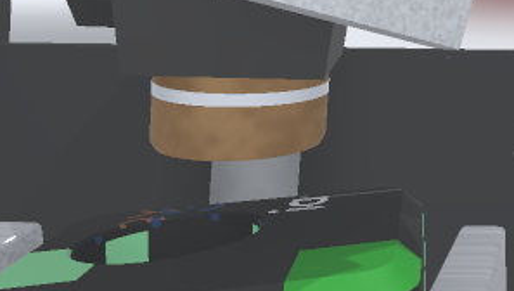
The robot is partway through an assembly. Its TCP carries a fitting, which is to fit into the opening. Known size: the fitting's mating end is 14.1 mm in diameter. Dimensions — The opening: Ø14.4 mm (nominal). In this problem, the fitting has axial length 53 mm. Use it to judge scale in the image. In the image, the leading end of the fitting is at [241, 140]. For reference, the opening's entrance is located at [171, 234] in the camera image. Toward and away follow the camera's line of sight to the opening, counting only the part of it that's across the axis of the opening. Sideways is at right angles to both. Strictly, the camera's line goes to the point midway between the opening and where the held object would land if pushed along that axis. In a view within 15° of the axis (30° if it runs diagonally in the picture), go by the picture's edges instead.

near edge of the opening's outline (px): [168, 257]
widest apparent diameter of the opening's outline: 195 px
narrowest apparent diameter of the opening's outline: 41 px
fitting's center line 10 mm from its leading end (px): [247, 32]
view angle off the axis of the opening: 75.9 deg
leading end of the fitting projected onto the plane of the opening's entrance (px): [243, 224]
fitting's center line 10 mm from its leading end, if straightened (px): [237, 31]
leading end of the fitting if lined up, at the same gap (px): [168, 148]
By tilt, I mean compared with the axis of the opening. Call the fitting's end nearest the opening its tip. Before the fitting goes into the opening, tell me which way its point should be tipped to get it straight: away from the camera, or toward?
Toward
